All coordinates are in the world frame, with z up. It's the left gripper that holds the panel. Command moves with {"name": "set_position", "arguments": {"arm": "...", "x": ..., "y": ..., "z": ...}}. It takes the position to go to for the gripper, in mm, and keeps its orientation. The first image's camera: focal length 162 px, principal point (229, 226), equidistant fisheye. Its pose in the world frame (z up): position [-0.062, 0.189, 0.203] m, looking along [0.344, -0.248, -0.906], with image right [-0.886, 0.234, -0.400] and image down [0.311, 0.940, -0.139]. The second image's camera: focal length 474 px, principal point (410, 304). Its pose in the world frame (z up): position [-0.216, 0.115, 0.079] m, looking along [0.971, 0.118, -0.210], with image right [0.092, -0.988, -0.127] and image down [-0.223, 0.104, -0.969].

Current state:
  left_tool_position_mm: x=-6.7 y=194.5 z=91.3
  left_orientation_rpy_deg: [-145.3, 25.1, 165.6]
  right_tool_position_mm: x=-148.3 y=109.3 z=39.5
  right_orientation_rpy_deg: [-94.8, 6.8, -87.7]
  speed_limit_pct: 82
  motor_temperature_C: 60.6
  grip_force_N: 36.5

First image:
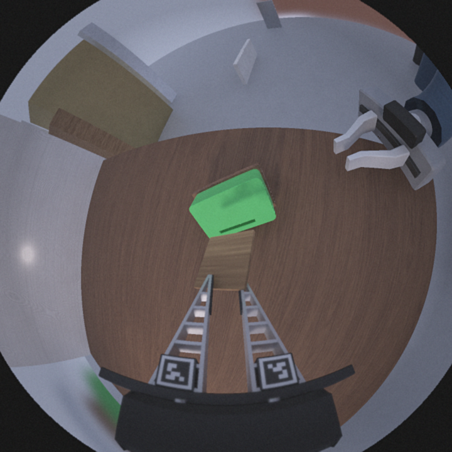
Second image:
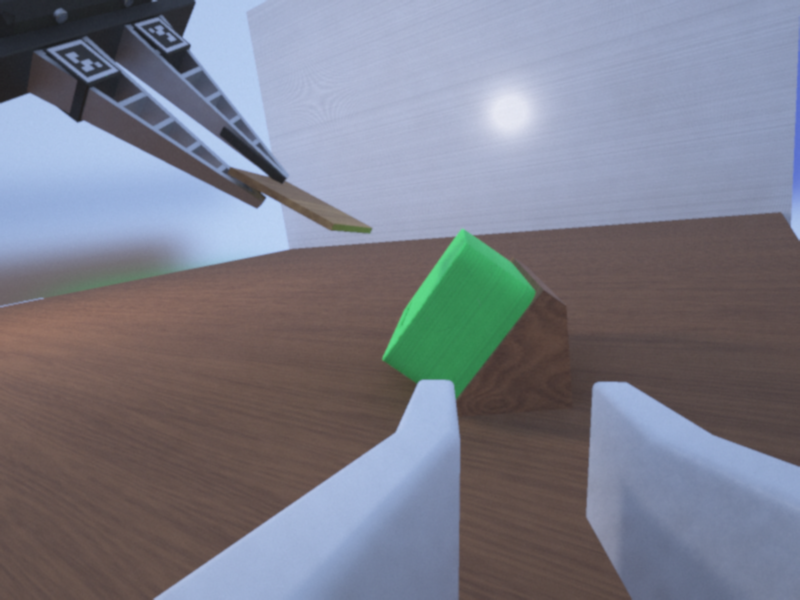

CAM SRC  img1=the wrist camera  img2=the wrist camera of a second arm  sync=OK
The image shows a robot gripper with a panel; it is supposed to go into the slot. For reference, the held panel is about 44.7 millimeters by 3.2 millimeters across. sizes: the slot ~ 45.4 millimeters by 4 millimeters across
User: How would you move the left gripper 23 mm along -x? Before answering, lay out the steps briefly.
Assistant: Now at x=-6.7 y=194.5 z=91.3
Move by x=-23.0 y=0.0 z=0.0
x: -6.7 - 23.0 = -29.7
y: 194.5 + 0.0 = 194.5
z: 91.3 + 0.0 = 91.3
Answer: {"name": "set_position", "arguments": {"arm": "left", "x": -29.7, "y": 194.5, "z": 91.3}}
